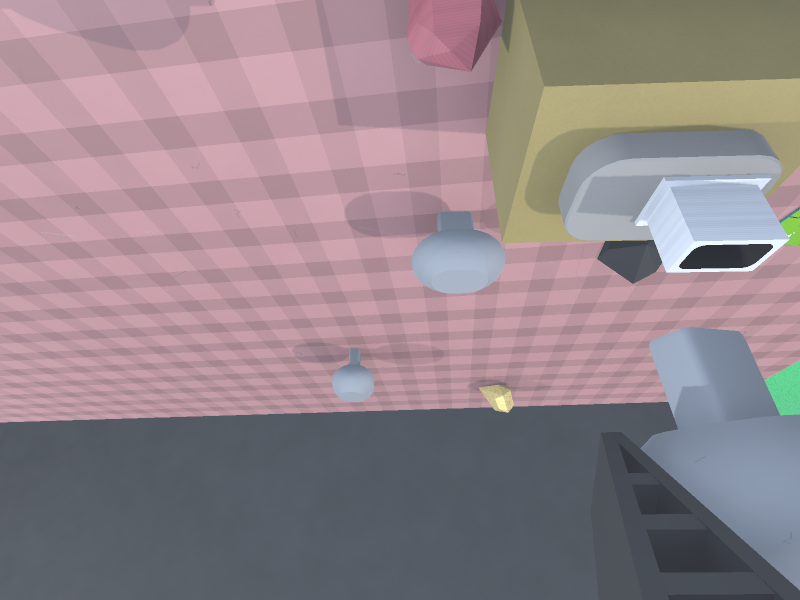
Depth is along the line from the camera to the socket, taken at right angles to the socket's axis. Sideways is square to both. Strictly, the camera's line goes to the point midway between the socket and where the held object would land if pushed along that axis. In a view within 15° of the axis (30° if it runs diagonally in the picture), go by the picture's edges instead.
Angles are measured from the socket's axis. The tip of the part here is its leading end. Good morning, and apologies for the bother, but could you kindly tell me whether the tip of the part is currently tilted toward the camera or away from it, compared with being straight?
Toward

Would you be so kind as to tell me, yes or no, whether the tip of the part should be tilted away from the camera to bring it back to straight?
Yes

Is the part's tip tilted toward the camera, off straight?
Yes.

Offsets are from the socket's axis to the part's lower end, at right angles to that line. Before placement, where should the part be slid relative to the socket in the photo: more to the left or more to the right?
It should be slid more to the right.

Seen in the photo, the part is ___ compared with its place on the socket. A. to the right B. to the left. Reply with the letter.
B

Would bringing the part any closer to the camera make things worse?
Yes
